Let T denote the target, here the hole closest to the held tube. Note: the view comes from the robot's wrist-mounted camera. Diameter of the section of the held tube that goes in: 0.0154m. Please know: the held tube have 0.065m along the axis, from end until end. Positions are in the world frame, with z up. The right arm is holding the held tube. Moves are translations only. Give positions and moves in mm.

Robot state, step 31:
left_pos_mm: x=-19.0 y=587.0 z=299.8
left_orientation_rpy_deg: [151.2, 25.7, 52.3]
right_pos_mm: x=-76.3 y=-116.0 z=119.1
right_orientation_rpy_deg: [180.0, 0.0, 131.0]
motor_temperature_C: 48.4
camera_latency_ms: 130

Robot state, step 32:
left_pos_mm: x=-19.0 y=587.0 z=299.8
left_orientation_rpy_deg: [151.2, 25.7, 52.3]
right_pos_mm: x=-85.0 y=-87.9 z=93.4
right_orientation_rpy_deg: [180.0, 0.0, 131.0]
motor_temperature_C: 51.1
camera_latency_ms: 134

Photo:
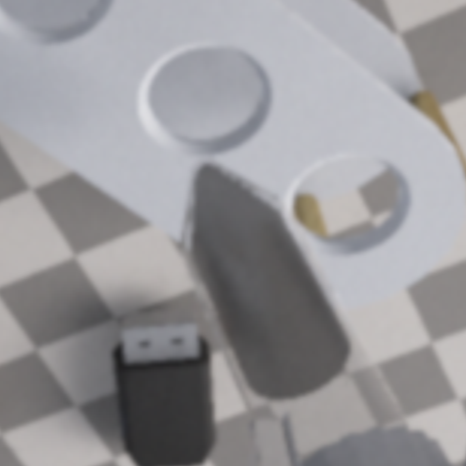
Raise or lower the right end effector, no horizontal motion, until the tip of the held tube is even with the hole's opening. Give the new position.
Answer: x=-85.0 y=-87.9 z=83.2
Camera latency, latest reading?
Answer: 134 ms
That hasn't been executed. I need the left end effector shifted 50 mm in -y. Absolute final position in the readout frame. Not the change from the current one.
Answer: x=-19.0 y=537.0 z=299.8
